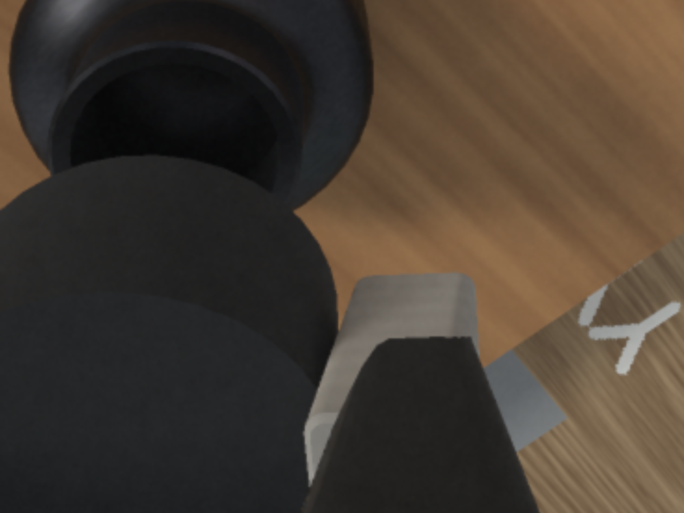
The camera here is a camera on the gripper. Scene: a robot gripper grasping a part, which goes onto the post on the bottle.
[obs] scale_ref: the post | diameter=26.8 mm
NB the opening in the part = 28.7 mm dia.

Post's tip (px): (177, 157)
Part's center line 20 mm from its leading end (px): (119, 457)
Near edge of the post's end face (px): (204, 50)
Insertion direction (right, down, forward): [-0.22, -0.35, 0.91]
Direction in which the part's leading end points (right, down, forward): [-0.22, -0.35, 0.91]
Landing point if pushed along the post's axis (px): (181, 203)
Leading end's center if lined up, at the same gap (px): (147, 266)
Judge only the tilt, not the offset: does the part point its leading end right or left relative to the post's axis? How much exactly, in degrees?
0 deg
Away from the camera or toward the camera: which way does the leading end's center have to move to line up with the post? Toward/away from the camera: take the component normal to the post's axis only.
Toward
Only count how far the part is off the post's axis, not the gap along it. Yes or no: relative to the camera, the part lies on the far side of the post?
Yes
